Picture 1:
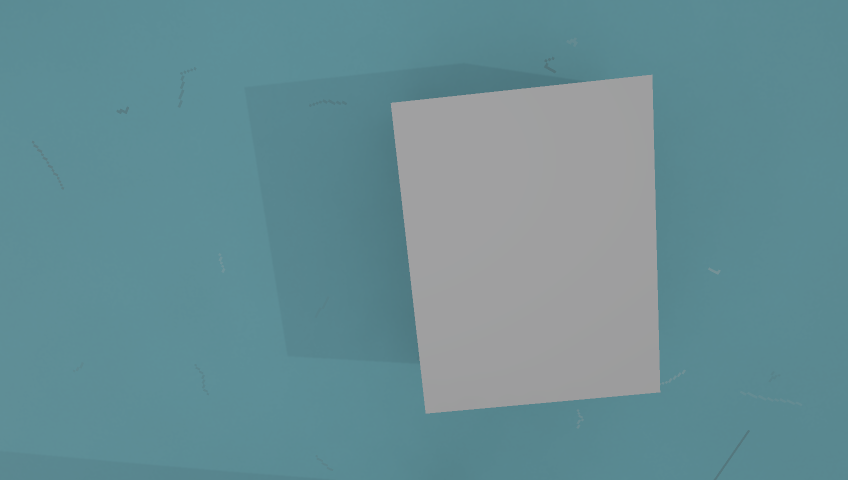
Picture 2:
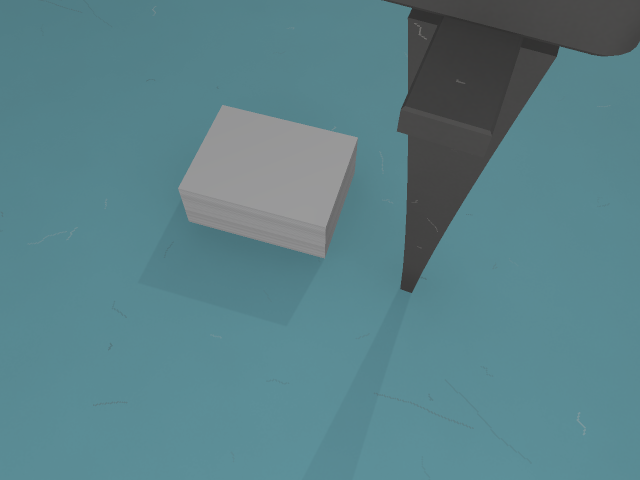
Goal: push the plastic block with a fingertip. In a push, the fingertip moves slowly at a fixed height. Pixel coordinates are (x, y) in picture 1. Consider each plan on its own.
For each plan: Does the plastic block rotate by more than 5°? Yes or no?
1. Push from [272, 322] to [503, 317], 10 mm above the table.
Yes
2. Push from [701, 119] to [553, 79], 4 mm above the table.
Yes
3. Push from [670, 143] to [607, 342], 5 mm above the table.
Yes
